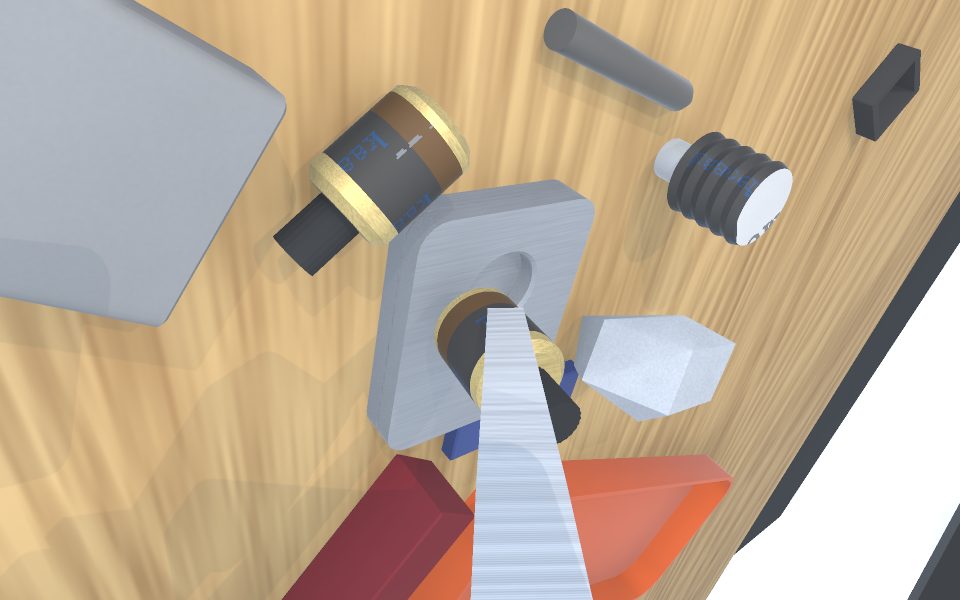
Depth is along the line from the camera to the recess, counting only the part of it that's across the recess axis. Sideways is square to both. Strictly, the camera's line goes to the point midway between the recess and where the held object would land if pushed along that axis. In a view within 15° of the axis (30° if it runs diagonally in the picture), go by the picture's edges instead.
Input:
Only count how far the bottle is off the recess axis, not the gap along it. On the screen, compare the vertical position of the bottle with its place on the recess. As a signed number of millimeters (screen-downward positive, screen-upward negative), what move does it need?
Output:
-10.5 mm
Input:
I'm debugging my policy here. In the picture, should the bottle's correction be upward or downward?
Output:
Upward
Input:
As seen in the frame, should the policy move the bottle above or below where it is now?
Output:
Above
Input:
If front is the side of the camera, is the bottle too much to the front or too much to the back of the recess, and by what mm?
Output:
Too much to the front, 11.6 mm.
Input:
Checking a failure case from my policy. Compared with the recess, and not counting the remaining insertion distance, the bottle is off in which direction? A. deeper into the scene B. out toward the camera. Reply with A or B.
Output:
B
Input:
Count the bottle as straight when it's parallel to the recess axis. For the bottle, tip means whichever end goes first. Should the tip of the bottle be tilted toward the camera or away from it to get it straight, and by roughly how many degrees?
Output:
Toward the camera, 13°
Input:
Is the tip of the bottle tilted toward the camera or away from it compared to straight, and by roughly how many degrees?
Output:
Away from the camera, 13°
